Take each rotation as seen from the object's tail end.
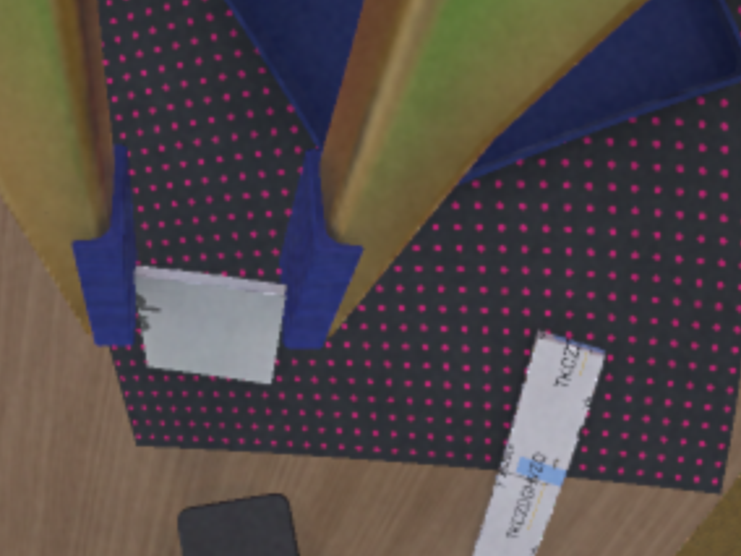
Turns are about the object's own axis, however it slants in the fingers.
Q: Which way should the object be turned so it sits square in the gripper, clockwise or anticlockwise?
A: Anticlockwise
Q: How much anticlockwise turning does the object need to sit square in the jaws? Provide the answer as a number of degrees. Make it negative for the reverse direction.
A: 10
